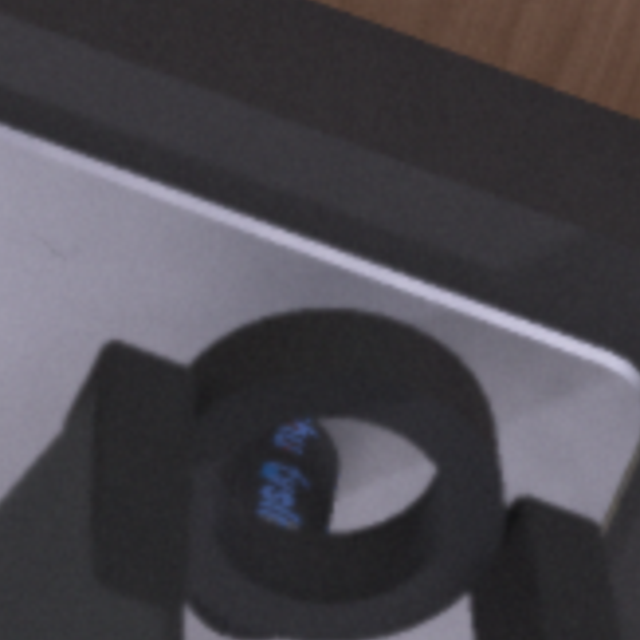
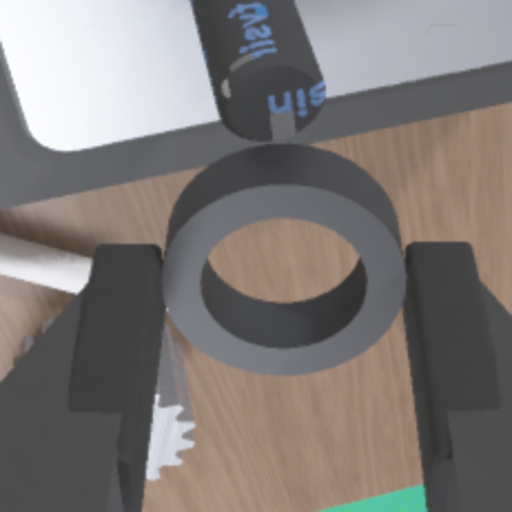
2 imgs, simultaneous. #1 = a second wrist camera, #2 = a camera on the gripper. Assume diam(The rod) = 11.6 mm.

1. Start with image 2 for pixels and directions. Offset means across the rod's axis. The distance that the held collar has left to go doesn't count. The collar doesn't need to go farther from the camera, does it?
No, it doesn't.

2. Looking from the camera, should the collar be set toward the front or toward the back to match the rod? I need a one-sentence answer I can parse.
It should be set toward the front.

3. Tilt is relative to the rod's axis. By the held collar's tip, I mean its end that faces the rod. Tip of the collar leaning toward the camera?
No

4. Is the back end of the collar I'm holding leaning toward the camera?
Yes.

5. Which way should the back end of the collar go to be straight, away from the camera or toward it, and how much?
Away from the camera, 11.5 degrees.

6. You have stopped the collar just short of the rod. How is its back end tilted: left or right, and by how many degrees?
Left, 8.8°
